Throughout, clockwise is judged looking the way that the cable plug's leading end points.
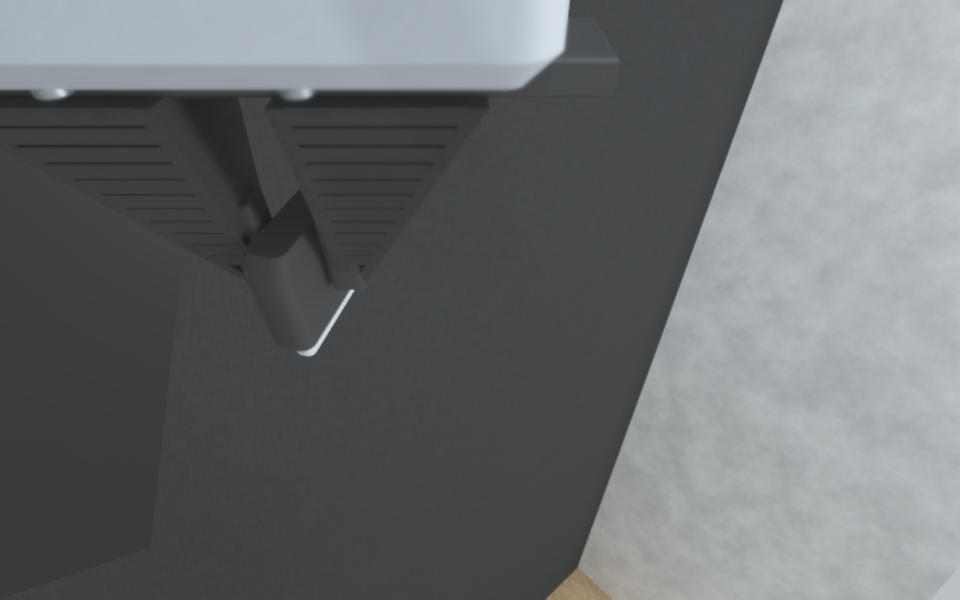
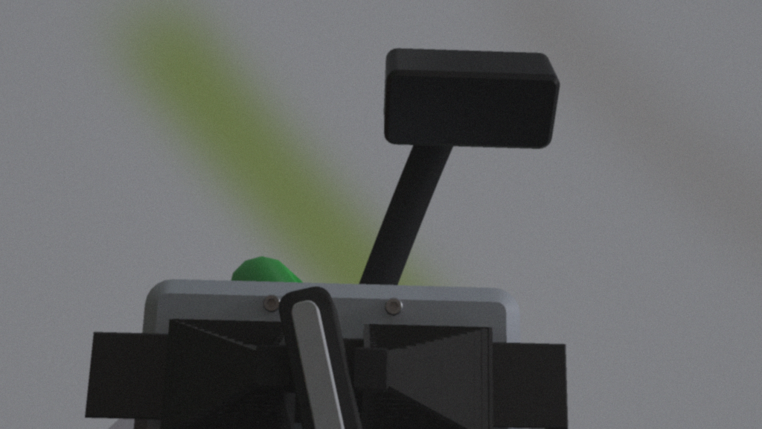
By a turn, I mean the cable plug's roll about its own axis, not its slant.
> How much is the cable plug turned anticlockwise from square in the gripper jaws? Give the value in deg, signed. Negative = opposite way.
-14
